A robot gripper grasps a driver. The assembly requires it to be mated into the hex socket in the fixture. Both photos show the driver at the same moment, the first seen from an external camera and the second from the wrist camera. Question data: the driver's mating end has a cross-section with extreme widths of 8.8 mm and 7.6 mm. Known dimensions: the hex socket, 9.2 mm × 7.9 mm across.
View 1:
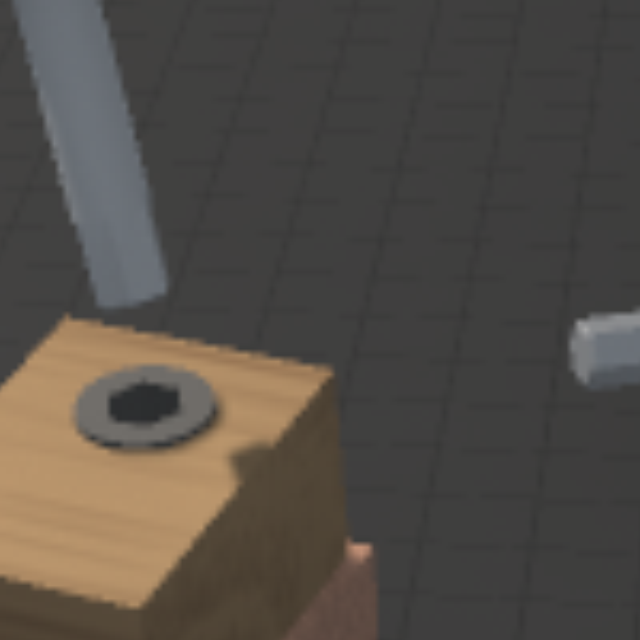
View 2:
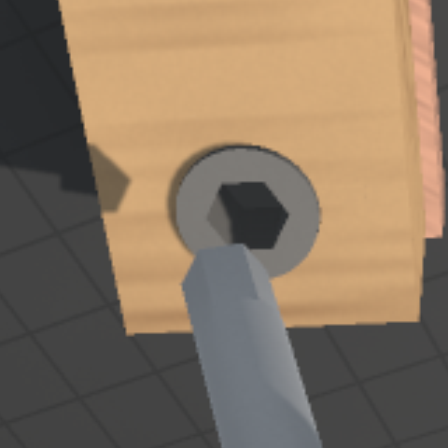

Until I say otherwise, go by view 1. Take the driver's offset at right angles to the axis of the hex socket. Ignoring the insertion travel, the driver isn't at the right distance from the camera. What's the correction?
Move it farther from the camera.
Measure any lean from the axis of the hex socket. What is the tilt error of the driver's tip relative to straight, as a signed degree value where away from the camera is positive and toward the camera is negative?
-17°
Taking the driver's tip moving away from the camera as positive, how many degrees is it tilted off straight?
-17°
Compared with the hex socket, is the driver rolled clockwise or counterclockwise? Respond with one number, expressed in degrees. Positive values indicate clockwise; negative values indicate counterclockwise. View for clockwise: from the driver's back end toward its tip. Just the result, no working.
2
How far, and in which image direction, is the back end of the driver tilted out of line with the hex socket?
8° to the left
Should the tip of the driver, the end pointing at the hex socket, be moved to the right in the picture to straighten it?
No
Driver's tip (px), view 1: [134, 298]
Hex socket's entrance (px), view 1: [144, 404]
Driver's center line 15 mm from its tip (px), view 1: [100, 166]
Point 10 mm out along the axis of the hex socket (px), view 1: [135, 327]
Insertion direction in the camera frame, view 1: [0.13, 0.85, 0.51]
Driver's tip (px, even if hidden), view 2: [223, 274]
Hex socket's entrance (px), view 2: [247, 216]
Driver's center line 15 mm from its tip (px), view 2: [249, 367]
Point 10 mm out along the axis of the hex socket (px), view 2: [236, 259]
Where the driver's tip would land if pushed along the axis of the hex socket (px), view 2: [240, 211]
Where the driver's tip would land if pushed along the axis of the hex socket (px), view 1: [147, 408]
